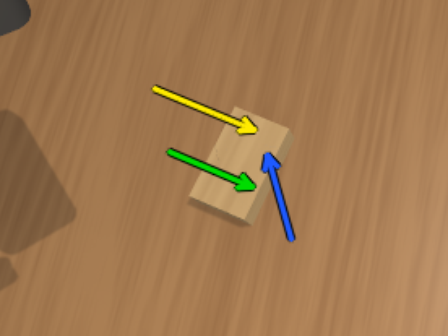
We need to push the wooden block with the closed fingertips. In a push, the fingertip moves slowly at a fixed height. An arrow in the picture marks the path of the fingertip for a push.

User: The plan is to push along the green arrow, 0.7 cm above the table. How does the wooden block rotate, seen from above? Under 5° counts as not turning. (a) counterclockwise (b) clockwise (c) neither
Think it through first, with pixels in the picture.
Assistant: The push goes from [169, 151] to [252, 186].
In the picture, it goes mostly right.
The center of mass is at [243, 166].
The push's line passes below the center of mass.
Pushing right, below the center of mass, turns it counterclockwise.
Answer: a
